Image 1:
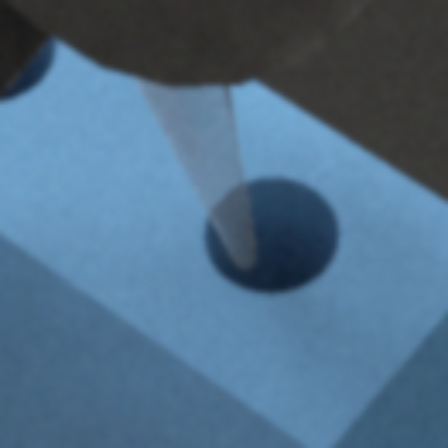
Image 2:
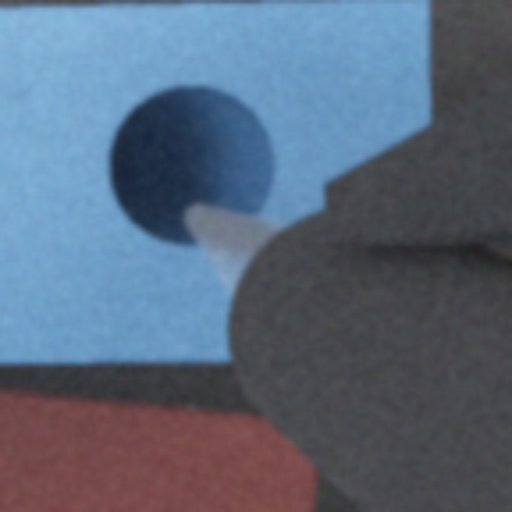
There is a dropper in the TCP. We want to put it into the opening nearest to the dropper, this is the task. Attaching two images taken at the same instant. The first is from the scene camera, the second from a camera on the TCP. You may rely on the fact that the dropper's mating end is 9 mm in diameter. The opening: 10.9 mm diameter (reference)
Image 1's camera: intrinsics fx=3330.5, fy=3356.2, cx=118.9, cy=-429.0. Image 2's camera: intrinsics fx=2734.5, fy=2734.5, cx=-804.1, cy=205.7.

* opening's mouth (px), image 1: (271, 234)
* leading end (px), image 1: (245, 258)
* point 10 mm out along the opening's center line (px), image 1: (265, 162)
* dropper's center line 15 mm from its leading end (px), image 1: (212, 161)
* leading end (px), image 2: (198, 218)
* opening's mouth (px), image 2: (191, 165)
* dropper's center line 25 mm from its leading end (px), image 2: (282, 276)
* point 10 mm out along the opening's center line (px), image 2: (229, 164)
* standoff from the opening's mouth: 0.0011 m
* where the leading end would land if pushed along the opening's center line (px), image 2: (194, 217)
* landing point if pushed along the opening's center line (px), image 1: (246, 266)
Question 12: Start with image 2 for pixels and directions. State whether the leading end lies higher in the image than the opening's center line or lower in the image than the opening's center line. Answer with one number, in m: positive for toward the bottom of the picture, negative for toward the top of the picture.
+0.0035
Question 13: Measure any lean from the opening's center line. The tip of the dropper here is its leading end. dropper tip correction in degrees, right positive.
-3
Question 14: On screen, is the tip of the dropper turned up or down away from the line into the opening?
up
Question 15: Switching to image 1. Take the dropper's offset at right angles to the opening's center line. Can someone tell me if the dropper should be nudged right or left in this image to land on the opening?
It should be nudged right.
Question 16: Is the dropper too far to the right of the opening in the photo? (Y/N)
N
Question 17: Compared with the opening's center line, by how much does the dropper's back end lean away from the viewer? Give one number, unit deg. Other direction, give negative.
-3
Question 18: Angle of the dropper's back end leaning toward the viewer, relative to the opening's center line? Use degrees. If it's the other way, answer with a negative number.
+3
